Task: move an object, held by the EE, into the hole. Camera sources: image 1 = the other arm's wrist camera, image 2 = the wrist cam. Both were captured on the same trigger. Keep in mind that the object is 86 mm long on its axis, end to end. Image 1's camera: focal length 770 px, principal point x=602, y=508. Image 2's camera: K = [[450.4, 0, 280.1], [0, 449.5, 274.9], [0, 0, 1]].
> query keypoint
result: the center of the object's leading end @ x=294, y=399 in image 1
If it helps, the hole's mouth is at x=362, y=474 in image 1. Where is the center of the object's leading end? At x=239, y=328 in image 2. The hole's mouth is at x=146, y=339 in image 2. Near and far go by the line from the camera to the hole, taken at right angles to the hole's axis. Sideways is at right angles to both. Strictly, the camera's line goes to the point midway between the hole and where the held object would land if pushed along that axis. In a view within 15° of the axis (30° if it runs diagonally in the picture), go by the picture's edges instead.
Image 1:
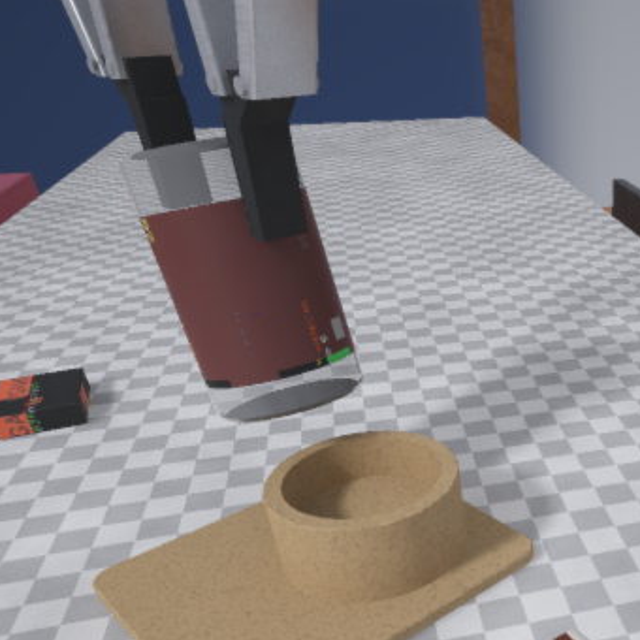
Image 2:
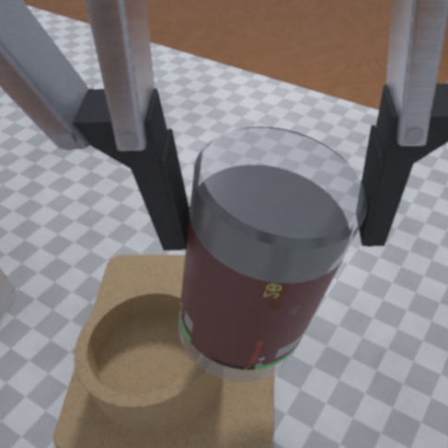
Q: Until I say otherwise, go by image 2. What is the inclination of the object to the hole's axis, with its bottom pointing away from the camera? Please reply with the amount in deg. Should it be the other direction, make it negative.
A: 5
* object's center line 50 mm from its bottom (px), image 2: x=261, y=255
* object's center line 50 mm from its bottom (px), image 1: x=245, y=259
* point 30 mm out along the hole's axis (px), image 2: x=129, y=302
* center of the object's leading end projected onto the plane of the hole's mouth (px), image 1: x=302, y=431
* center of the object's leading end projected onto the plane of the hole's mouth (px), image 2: x=241, y=343
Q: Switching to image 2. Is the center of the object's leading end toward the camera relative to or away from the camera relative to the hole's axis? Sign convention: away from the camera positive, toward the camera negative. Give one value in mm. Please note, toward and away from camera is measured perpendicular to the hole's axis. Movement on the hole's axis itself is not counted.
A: -18
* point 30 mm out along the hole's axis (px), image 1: x=346, y=395
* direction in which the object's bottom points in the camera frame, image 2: [-0.22, 0.61, 0.76]
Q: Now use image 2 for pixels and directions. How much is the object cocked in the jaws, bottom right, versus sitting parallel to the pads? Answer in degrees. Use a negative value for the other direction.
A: -13
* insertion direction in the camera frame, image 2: [0.00, 0.62, 0.78]
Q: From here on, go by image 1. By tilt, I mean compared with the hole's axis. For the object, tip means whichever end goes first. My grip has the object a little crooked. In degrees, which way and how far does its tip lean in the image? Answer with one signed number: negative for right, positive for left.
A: -6°
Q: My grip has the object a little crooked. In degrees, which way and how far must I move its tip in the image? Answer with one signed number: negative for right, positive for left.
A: 6°
